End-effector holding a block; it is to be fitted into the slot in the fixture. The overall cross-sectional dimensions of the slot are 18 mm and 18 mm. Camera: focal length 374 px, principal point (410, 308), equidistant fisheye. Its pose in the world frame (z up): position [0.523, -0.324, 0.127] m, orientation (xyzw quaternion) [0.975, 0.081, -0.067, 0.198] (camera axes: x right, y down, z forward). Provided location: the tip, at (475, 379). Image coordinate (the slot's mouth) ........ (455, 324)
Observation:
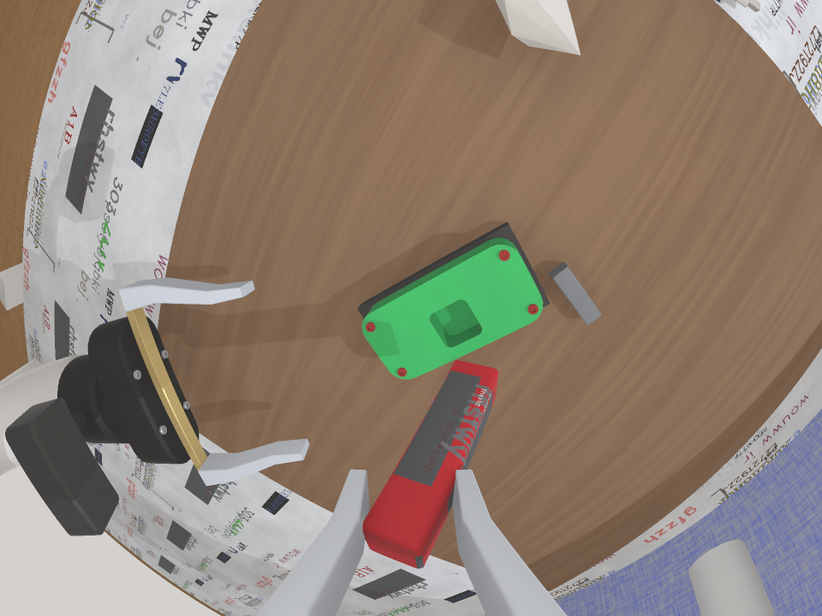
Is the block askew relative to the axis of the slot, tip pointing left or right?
right
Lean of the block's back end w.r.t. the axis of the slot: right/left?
left
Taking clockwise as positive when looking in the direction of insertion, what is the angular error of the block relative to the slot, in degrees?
31.9°
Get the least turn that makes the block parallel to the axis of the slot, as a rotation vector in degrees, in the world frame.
[-13, 14, 0]
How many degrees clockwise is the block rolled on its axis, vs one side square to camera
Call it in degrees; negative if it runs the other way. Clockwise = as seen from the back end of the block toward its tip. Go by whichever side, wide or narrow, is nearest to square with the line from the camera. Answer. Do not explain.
-14.5
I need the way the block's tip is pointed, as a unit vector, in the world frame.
[0.23, 0.22, -0.95]
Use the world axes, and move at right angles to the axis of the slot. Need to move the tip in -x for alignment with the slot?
yes
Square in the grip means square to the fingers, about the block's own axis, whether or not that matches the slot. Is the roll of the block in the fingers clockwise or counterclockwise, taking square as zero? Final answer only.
counterclockwise
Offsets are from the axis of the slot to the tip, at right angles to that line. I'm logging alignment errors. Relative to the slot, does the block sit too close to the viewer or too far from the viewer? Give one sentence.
It sits too far from the viewer.
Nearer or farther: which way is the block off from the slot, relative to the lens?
Farther
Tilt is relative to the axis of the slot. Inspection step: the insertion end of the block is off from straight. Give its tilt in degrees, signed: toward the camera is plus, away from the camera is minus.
11.2°
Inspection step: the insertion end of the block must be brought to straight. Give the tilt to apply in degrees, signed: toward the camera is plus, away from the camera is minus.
-11.2°
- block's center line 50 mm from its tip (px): (419, 498)
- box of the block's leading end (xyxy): [455, 359, 497, 398]
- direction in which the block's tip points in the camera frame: [0.41, -0.51, 0.75]
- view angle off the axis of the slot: 24.7°
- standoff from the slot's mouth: 32.2 mm
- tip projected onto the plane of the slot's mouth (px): (476, 338)
